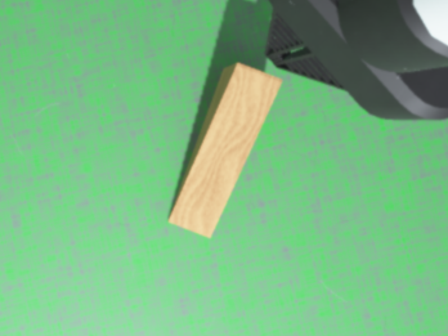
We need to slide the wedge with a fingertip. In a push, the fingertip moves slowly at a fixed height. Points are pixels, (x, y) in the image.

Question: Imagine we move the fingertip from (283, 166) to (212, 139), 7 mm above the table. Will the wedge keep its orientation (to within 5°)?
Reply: No
